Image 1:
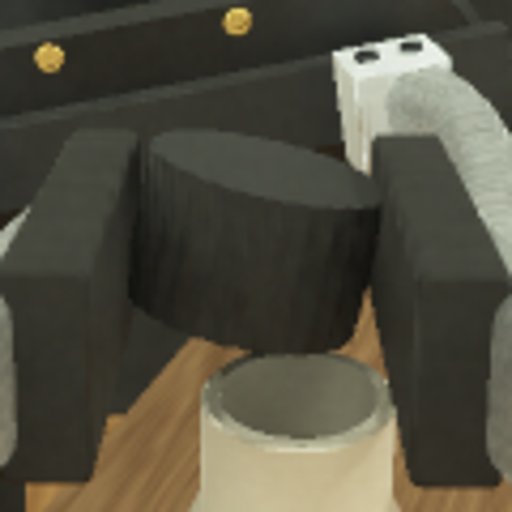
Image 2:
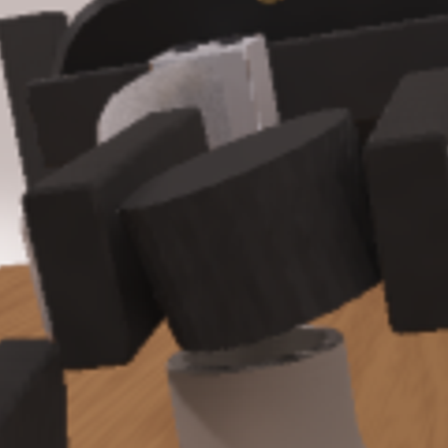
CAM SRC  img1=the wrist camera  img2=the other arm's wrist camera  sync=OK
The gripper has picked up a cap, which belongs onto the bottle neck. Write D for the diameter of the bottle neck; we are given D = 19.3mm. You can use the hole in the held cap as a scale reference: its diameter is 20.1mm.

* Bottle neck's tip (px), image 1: (298, 394)
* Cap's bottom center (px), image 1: (238, 305)
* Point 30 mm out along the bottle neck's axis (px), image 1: (304, 106)
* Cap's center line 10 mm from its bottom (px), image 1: (260, 212)
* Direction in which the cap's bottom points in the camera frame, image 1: [-0.22, 0.95, 0.21]
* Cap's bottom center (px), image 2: (289, 296)
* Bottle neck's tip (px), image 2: (254, 346)
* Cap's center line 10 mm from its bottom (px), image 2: (250, 204)
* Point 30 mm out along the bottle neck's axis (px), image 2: (208, 61)
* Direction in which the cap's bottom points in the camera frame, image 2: [0.37, 0.89, 0.28]
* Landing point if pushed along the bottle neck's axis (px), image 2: (298, 356)
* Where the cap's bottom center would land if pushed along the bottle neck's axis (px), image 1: (238, 358)

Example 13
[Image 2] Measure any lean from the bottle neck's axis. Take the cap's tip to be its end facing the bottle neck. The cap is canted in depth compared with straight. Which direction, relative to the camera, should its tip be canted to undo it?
Toward the camera

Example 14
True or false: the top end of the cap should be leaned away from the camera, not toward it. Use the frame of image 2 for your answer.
True

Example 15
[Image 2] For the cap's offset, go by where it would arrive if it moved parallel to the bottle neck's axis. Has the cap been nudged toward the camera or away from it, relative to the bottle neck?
Toward it

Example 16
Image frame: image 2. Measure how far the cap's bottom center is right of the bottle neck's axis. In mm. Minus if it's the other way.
4

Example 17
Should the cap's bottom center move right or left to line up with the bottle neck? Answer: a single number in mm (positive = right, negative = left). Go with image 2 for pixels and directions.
-4
